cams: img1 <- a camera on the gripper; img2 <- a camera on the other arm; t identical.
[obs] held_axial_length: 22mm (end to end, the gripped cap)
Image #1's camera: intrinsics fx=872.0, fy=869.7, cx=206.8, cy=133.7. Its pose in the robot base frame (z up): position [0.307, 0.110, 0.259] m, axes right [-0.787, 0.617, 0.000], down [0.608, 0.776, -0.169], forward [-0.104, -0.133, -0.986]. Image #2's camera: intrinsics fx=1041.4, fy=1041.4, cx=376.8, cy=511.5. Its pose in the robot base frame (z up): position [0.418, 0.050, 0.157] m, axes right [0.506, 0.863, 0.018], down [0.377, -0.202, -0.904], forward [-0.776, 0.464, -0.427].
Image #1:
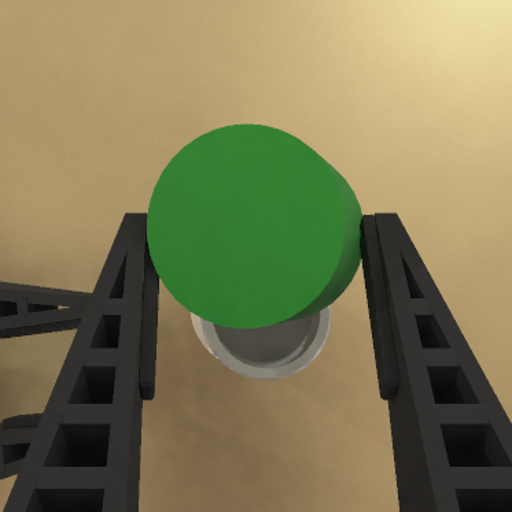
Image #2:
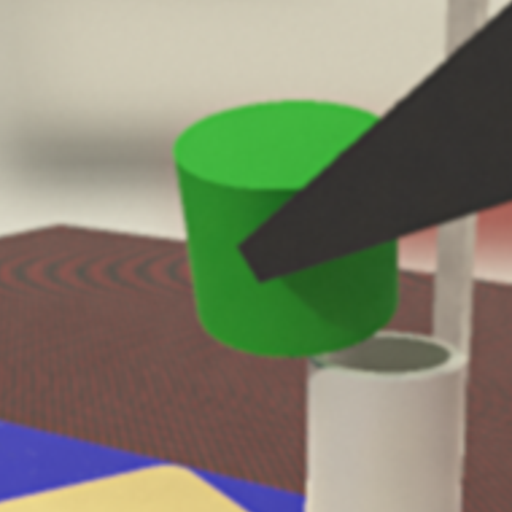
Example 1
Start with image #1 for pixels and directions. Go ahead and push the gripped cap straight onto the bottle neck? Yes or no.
No. Swing the gripped cap's back end 16° right, pivoting on its leading end. Move the gripped cap 2 mm left and 12 mm down in the image. Then guide it straight on.
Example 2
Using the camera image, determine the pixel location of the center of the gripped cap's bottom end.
(277, 233)
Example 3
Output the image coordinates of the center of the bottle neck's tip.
(266, 312)
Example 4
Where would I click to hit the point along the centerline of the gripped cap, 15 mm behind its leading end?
(255, 227)
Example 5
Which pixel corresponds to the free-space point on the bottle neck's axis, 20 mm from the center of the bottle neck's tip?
(275, 317)
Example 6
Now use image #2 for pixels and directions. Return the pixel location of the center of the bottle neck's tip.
(386, 353)
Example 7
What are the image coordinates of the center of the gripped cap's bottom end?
(298, 303)
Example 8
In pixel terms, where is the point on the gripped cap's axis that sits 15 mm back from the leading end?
(290, 198)
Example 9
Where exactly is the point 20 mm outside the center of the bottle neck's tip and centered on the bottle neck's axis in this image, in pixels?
(390, 199)
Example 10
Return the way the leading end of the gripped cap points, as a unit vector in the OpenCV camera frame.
[0.02, 0.75, 0.66]
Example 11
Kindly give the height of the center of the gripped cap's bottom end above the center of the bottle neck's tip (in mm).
6
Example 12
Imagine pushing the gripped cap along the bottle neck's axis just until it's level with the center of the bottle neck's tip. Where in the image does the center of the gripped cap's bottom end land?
(299, 345)
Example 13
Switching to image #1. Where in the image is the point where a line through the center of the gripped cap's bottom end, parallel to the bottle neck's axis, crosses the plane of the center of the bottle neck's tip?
(275, 235)
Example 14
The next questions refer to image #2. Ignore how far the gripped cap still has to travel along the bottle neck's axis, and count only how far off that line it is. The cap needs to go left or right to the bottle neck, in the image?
Right
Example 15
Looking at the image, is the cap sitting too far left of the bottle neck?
Yes
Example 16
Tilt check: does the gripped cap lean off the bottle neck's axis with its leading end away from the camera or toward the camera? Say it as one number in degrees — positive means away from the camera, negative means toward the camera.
16
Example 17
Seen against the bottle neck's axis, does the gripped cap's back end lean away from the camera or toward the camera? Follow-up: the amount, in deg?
16° toward
